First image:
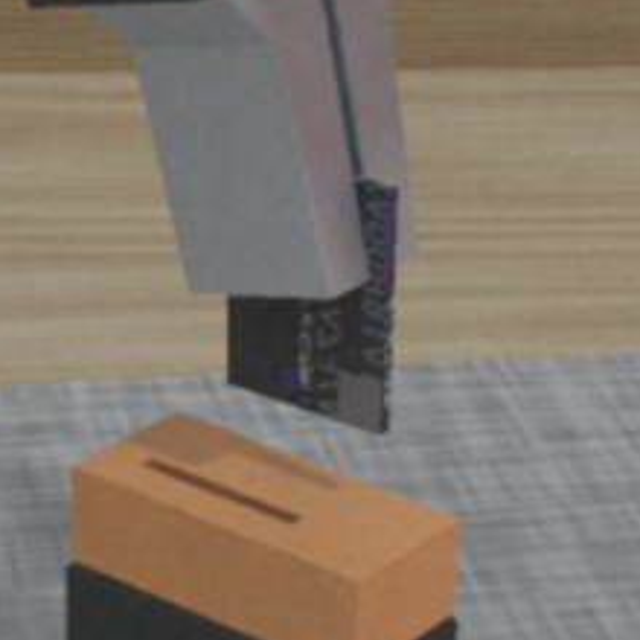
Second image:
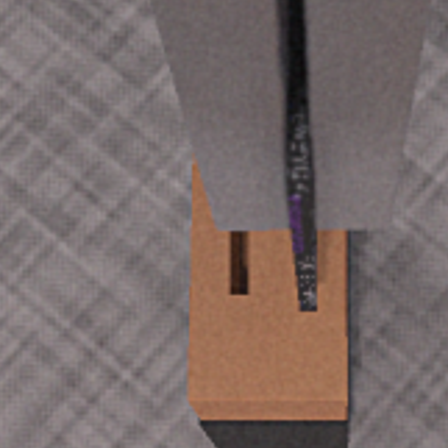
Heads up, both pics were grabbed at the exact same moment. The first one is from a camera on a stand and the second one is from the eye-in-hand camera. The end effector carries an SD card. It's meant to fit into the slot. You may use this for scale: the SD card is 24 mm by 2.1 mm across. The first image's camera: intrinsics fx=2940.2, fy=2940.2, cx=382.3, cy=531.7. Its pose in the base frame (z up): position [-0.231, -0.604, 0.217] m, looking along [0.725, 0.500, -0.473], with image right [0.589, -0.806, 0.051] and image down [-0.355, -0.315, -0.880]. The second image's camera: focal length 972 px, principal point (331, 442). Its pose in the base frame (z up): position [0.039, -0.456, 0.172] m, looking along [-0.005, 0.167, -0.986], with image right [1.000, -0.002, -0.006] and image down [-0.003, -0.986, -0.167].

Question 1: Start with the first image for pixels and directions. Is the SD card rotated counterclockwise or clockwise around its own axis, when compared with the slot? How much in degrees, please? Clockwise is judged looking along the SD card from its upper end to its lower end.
0°
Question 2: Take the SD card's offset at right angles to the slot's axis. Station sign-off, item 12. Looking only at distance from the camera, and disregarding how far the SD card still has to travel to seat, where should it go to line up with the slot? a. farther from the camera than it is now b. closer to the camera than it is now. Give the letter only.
b
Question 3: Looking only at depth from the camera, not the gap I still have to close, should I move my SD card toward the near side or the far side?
Toward the near side.
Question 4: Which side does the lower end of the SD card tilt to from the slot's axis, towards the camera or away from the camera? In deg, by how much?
towards, 1°
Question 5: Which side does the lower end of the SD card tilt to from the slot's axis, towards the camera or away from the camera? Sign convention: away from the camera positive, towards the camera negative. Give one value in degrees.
-1
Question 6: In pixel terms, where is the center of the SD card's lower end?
(307, 407)
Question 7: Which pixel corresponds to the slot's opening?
(219, 490)
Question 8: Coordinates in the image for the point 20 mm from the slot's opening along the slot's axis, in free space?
(223, 344)
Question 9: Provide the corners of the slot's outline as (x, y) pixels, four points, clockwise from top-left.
(137, 464), (151, 457), (303, 517), (290, 525)
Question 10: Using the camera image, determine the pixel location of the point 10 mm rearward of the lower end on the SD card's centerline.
(308, 334)
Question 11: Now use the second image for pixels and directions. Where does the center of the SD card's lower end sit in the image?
(308, 220)
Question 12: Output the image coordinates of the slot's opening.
(239, 208)
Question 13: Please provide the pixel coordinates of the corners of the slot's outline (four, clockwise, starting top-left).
(231, 125), (250, 124), (248, 295), (229, 295)
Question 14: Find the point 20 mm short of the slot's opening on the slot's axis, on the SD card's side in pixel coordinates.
(223, 139)
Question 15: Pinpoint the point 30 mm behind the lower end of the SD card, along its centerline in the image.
(299, 89)
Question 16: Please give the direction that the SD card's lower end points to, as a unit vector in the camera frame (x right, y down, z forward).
[0.01, 0.19, 0.98]
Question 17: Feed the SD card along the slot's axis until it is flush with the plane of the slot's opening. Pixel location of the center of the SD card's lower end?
(310, 249)
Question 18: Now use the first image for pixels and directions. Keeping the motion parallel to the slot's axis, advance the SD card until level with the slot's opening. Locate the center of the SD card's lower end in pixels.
(303, 478)
